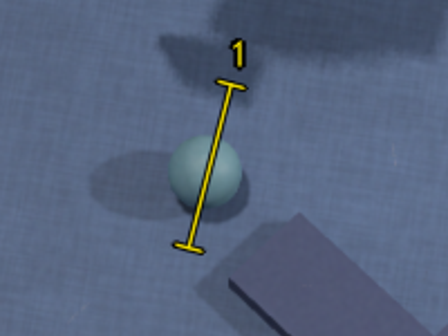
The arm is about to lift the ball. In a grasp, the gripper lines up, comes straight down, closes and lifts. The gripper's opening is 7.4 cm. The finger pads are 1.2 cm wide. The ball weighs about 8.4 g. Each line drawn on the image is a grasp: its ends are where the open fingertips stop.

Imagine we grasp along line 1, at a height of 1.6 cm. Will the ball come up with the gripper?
Yes.
